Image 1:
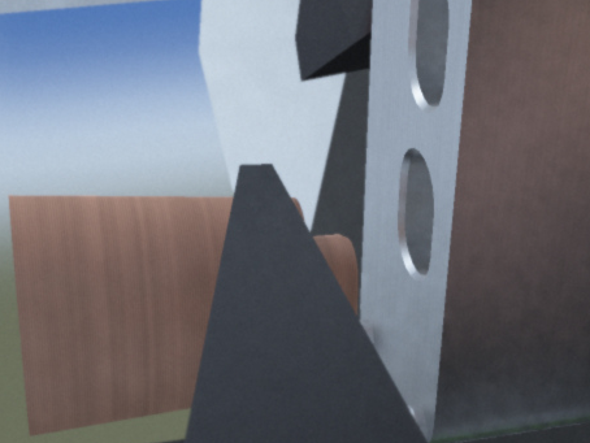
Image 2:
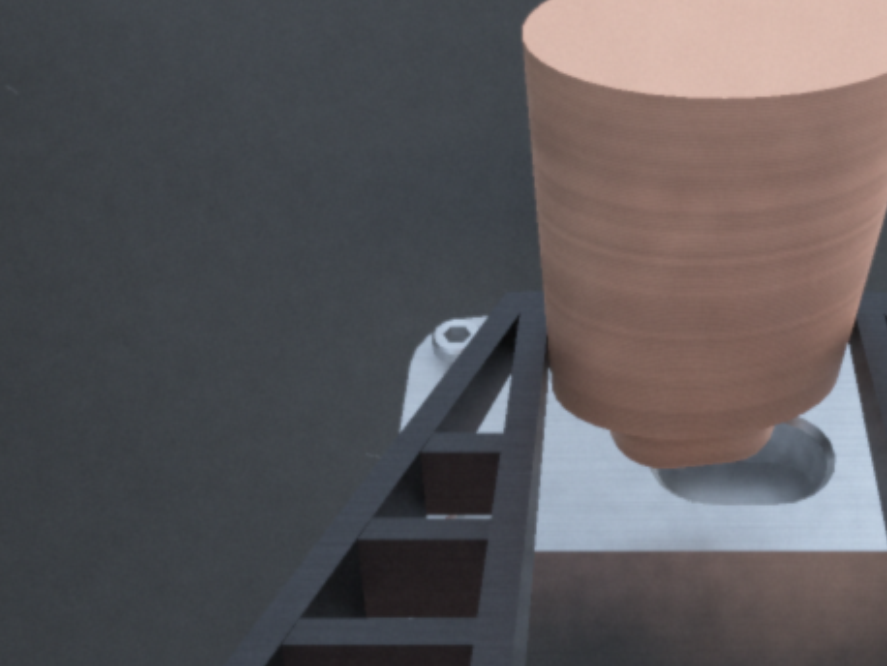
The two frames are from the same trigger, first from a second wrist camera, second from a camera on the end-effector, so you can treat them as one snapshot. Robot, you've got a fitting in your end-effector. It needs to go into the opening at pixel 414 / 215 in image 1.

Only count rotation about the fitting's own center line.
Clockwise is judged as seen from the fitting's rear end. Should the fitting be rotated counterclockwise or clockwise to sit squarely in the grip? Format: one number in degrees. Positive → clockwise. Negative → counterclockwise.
11
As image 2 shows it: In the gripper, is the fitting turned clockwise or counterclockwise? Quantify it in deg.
Counterclockwise, 11°
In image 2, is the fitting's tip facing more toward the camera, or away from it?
Away
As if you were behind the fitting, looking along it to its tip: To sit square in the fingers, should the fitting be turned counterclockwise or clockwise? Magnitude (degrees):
Clockwise, 11°
